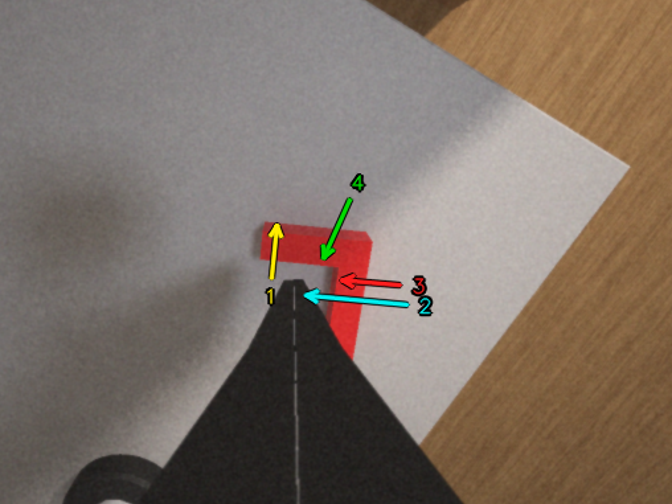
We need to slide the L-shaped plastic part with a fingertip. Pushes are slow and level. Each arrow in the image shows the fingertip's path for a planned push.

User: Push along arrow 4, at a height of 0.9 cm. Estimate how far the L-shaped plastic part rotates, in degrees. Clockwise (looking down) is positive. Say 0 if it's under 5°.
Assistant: -9
